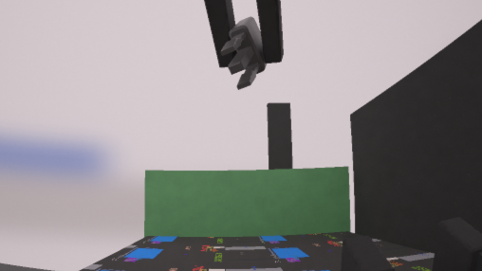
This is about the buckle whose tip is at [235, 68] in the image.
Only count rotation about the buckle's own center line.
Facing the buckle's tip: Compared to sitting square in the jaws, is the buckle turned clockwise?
No
